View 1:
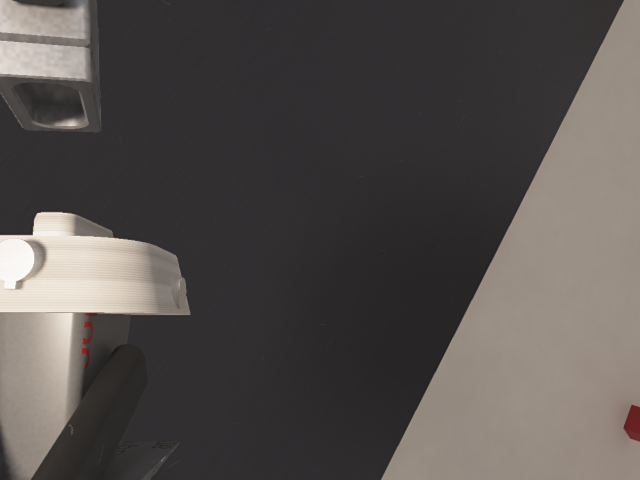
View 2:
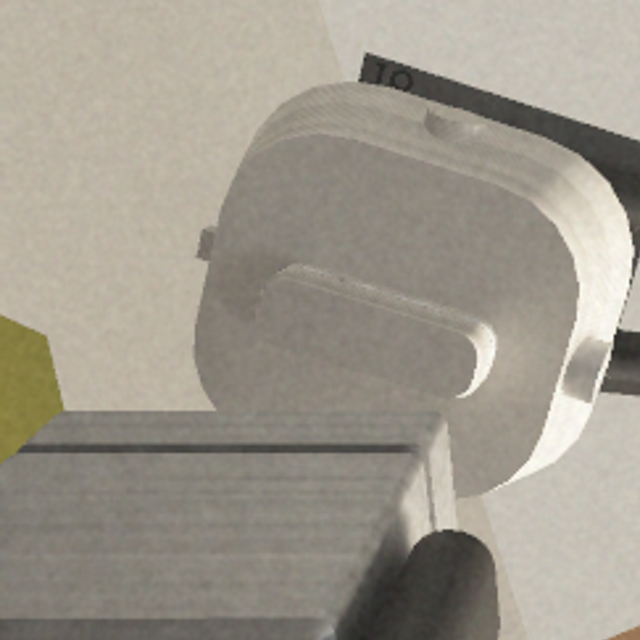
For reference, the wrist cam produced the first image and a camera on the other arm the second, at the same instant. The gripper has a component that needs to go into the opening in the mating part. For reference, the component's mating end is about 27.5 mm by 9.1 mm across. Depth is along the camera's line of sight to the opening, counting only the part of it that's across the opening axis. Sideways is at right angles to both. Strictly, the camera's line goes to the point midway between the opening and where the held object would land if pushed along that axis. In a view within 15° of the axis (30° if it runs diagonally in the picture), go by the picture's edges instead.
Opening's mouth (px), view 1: [53, 108]
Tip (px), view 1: [77, 223]
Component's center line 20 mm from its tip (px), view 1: [71, 308]
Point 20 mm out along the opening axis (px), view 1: [55, 189]
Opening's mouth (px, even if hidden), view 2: [264, 497]
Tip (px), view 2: [367, 339]
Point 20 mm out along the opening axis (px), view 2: [327, 408]
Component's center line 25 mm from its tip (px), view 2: [429, 281]
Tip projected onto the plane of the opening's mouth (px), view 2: [283, 454]
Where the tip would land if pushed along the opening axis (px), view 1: [74, 106]
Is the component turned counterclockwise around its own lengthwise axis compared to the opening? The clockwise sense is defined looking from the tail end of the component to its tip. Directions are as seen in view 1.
Yes
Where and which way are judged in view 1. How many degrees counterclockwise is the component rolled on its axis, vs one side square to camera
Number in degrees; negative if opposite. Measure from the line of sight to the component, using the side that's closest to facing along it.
23.3
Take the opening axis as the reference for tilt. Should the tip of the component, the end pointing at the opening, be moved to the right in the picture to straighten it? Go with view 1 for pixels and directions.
No
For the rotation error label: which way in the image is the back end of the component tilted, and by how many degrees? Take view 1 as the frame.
Left, 5.0°
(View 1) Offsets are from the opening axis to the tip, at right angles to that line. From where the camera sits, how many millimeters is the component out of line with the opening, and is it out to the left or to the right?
4.6 mm, to the right
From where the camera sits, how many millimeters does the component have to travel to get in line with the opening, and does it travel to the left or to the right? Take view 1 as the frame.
4.6 mm, to the left
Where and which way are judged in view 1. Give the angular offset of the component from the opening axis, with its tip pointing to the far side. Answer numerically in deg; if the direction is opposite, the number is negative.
1.5
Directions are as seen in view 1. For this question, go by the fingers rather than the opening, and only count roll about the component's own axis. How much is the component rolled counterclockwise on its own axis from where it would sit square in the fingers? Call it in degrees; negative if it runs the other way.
0.0
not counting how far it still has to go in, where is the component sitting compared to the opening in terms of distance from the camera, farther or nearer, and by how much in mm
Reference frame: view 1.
nearer, 3.0 mm
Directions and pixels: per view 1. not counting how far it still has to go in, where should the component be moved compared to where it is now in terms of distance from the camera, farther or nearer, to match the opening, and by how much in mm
farther, 3.0 mm
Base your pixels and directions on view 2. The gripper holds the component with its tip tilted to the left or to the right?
The tip is tilted to the left.
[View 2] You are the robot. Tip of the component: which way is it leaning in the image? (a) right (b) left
b
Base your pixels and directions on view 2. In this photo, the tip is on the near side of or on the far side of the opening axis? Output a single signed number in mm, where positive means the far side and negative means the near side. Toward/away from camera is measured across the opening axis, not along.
-5.3
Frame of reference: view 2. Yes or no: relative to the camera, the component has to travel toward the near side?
No
